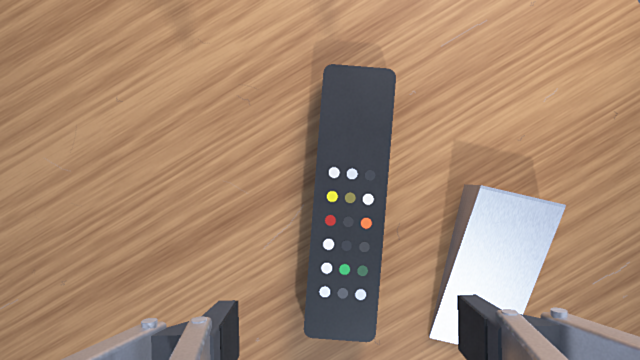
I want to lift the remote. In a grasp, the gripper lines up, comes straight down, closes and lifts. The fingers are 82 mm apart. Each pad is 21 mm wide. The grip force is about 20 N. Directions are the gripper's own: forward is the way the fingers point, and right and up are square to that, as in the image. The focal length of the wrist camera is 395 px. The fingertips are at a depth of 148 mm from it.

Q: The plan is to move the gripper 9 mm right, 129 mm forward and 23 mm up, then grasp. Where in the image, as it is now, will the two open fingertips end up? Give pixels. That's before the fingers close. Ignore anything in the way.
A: [288, 223] and [404, 220]

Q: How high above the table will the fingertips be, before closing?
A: 6 mm

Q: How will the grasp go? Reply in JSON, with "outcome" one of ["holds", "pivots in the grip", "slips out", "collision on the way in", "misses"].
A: {"outcome": "holds"}

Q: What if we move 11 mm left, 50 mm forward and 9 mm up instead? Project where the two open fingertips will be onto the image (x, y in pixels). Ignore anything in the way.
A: [236, 271] and [400, 266]
